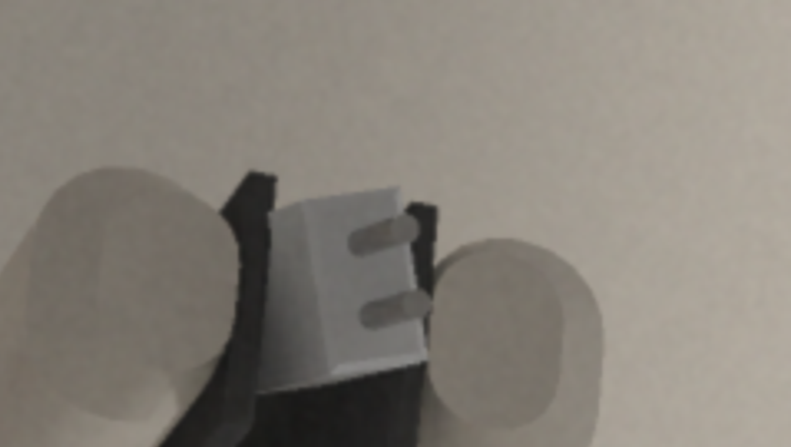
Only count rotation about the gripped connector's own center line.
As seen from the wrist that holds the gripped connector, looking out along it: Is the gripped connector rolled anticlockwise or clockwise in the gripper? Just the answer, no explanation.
Clockwise
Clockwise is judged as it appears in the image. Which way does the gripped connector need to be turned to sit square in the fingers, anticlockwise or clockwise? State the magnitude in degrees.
Clockwise, 18°
